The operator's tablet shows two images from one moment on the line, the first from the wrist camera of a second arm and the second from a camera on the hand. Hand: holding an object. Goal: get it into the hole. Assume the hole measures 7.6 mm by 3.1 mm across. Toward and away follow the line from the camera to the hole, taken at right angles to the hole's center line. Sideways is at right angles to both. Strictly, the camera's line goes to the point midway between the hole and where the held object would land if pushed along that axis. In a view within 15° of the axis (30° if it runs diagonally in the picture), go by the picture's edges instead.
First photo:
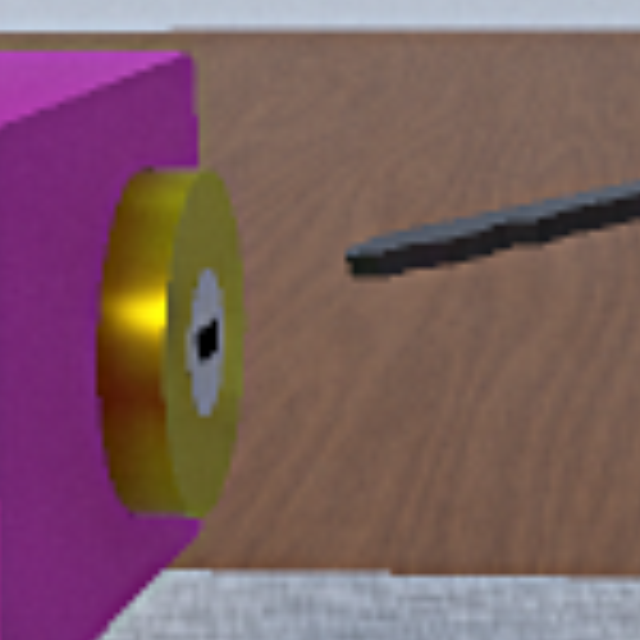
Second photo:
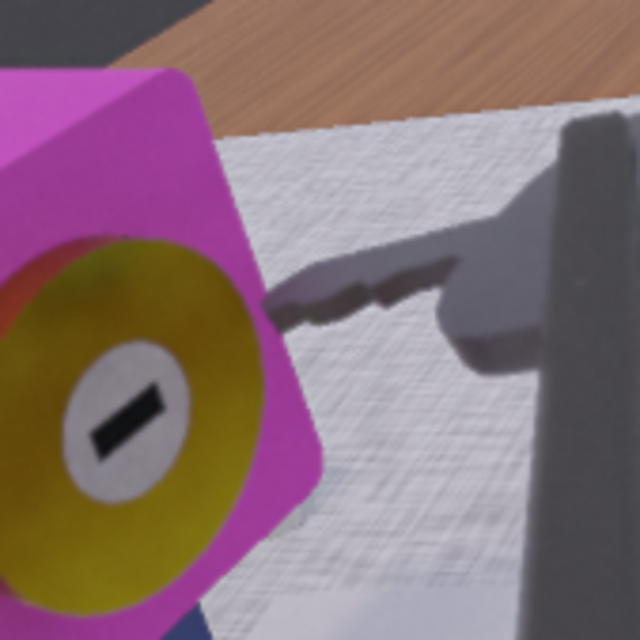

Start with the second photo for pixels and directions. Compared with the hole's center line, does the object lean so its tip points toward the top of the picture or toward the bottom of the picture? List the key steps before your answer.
Tip at [273, 305]
30 mm back along its center line: [504, 249]
If it were straight, that would be at [533, 336]
The difference has a component of 79.5 px toward the top of the picture
At about 13.69 px/mm, that's 79.5 / 13.69 = 5.8 mm
Its rear end leans asin(5.8 / 30) = 11° that way, so its tip points toward the bottom of the picture
Final answer: down
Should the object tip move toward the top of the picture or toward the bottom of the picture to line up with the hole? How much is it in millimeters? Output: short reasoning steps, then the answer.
Tip at [273, 305], hole at [127, 421]
Gap along the axis ≈ 10.8 mm
Pushed straight in, it lands at [194, 296]
Its miss has a component of 134.1 px toward the top of the picture
Scale that way ≈ 12.13 px/mm
Offset = 134.1 / 12.13 = 11.1 mm
Final answer: down, 11.1 mm
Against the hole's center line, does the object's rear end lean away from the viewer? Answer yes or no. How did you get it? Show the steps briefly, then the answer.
Tip at [273, 305]
30 mm back along its center line: [504, 249]
If it were straight, that would be at [533, 336]
The difference has a component of 34.3 px toward the viewer
At about 8.54 px/mm, that's 34.3 / 8.54 = 4.0 mm
Its rear end leans asin(4.0 / 30) = 8° that way, so its tip points away from the viewer
Final answer: no
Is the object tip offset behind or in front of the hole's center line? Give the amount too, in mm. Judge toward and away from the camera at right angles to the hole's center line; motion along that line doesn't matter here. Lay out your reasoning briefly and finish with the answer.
The second photo: tip at [273, 305], hole at [127, 421]
The first photo: tip at [349, 263], hole at [206, 342]
Let g be the gap along the axis, d the offset away from the second photo's camera, and s the offset downward in the second photo
s ≈ -11.1 mm
In the second photo it looks 9.4 mm out along the axis: 0.62 g + 0.79 d + 0.04 s = 9.4
In the first photo it looks 12.6 mm out along the axis: 0.97 g + 0.2 d - 0.11 s = 12.6
Solving: g = 10.9 mm, d = 3.9 mm
Final answer: behind, 3.9 mm
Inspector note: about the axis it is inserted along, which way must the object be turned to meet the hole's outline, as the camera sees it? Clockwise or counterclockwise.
clockwise
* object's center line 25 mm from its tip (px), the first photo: [629, 205]
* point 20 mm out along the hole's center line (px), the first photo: [435, 352]
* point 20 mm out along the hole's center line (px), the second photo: [281, 451]
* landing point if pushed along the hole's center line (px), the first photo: [231, 259]
